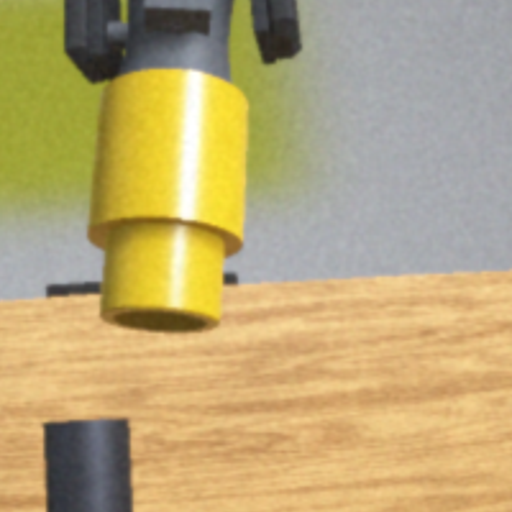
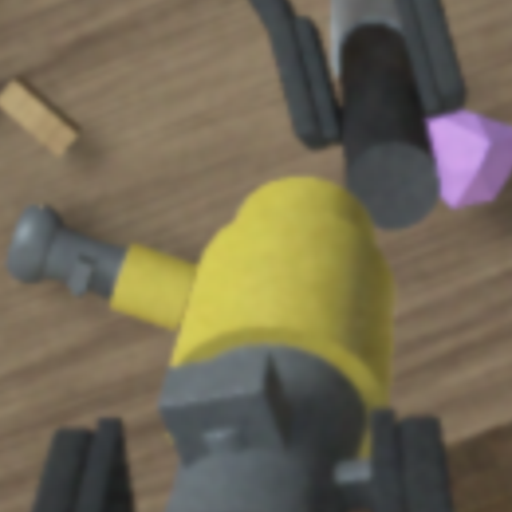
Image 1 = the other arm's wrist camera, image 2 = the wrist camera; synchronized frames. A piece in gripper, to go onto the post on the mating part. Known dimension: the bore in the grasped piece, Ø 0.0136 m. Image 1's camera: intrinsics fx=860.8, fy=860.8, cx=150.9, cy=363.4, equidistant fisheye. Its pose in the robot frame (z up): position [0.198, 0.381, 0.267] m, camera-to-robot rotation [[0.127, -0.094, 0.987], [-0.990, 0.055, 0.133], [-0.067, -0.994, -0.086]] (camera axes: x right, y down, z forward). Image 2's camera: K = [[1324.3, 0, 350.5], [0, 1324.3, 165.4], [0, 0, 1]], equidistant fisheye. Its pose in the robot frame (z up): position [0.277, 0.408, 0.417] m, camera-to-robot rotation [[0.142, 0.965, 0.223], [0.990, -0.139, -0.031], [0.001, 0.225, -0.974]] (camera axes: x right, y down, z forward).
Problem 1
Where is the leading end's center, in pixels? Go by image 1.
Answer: (159, 321)

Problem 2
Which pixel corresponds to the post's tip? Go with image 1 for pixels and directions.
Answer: (86, 420)

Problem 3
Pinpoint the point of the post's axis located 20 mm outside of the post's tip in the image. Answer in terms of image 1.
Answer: (81, 284)

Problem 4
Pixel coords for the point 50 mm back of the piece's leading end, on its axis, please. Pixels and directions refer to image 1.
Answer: (179, 19)

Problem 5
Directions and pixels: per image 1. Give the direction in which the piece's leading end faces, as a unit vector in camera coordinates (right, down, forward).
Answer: [-0.07, 0.99, -0.16]

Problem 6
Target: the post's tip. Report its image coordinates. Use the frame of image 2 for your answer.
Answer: (393, 187)

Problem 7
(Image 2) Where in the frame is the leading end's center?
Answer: (305, 238)

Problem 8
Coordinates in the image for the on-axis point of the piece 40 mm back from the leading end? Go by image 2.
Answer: (268, 455)

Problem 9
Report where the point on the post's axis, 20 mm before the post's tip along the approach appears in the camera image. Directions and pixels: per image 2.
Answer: (402, 256)

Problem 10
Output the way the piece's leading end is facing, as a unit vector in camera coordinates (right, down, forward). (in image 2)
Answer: [0.06, -0.48, 0.88]

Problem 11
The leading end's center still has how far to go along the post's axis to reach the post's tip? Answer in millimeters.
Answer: 13.6 mm

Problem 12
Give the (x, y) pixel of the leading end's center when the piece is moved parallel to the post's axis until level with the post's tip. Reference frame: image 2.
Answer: (305, 192)

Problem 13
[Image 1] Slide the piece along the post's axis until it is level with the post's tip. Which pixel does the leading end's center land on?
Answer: (163, 417)

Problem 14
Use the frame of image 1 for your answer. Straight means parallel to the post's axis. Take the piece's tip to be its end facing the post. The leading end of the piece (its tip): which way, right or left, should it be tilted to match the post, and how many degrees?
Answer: Right, 6°

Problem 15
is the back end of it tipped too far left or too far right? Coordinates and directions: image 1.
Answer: right

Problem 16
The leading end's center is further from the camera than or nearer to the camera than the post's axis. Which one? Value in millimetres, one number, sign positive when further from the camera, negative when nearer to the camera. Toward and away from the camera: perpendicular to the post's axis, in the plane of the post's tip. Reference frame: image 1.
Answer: -2.9

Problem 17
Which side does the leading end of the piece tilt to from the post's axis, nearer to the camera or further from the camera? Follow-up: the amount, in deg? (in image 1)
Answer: Nearer, 4°

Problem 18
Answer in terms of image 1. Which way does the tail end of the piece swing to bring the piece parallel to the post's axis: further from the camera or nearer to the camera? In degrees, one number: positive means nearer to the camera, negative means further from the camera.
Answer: +4
